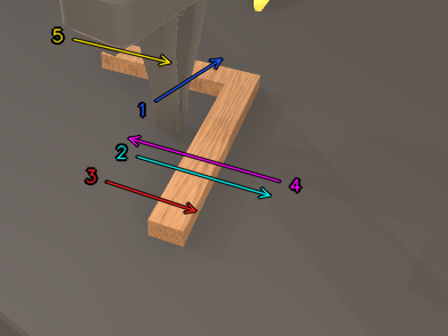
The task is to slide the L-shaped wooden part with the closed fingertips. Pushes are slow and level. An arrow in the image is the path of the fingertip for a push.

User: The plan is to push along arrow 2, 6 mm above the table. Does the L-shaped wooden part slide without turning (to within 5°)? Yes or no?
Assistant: No
